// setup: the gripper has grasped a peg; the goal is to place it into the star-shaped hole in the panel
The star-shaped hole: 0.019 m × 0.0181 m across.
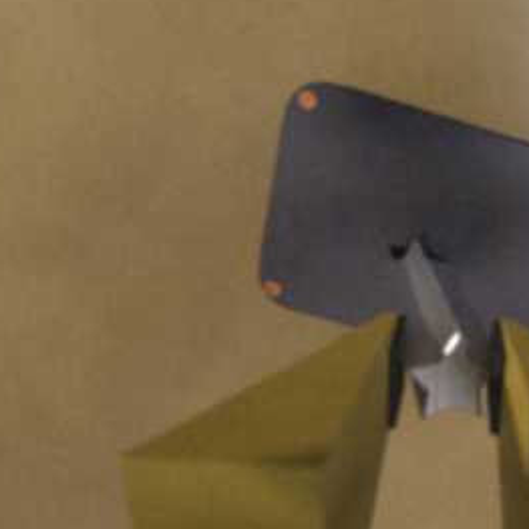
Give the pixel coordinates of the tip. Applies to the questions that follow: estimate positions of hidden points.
(414, 273)
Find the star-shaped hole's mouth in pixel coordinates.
(417, 265)
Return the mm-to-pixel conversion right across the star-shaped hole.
3.6
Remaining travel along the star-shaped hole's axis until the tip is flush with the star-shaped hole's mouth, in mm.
Unclear when looking along the axis: about 0 to 13 mm. A side view would settle it.
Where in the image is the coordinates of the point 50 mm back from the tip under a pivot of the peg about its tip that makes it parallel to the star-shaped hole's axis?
(394, 343)
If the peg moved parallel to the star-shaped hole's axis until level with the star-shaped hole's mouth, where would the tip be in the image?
(416, 266)
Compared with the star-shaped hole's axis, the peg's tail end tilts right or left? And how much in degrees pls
right, 11 degrees
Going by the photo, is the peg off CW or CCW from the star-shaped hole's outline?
It's off 13° CCW.
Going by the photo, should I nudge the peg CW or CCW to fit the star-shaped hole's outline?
Nudge it 13° CW.
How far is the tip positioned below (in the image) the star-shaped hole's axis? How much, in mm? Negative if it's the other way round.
0.1
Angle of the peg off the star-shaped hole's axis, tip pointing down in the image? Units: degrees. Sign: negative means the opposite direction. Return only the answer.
-4
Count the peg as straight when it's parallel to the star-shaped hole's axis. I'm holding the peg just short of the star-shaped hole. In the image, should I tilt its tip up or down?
Down
